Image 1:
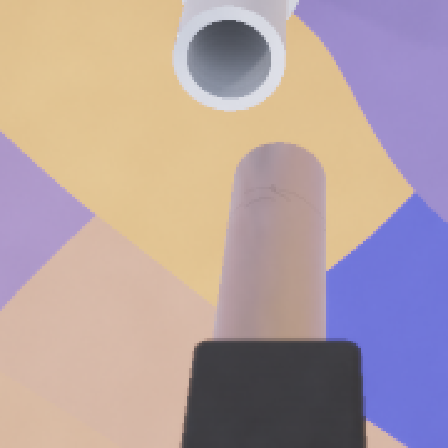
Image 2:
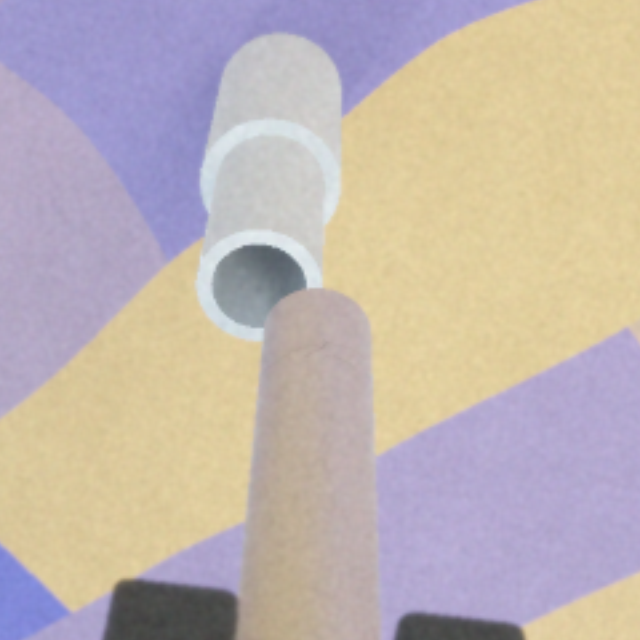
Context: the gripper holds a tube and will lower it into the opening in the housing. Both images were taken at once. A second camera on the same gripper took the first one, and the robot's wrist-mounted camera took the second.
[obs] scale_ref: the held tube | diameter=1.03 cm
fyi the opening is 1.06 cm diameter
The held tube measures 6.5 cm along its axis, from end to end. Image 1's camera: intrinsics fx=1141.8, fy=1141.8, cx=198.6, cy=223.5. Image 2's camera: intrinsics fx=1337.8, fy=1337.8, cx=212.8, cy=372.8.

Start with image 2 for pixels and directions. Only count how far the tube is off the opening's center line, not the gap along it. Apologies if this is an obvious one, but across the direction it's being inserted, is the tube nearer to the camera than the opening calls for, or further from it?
nearer
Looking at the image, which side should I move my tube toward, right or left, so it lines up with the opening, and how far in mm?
Left, 6.3 mm
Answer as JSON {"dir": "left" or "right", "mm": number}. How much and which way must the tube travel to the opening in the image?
{"dir": "left", "mm": 6.3}
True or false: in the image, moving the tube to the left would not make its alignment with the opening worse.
True
